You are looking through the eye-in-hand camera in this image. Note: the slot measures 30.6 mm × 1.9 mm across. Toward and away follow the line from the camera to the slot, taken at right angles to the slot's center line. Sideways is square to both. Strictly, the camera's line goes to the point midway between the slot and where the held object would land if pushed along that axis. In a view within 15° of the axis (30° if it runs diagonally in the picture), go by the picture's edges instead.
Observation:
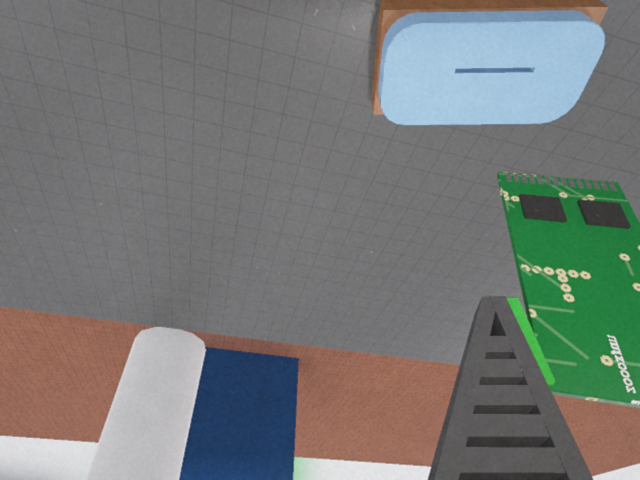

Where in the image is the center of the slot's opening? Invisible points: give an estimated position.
[494, 70]
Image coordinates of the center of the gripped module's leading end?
[555, 178]
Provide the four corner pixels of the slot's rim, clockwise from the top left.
[455, 68], [535, 67], [533, 72], [454, 73]
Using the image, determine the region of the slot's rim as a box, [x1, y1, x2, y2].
[454, 67, 535, 73]
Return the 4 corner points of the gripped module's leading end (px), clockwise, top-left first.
[498, 171], [617, 181], [614, 186], [496, 175]
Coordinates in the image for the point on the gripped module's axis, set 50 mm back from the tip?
[618, 347]
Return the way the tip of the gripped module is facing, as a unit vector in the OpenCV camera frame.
[0.16, -0.73, 0.66]
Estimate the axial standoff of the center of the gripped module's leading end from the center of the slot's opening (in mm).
67.1 mm
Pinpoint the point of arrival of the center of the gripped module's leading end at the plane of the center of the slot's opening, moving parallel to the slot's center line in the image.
[486, 67]
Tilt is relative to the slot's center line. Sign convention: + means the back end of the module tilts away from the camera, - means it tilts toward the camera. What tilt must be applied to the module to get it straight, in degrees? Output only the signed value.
+6
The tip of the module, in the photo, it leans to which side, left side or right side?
right
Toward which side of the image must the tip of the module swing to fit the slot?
Left
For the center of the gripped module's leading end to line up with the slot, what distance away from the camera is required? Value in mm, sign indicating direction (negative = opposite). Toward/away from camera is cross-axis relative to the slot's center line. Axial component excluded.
3.2
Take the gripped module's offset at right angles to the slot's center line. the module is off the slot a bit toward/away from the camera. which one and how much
toward, 3.2 mm
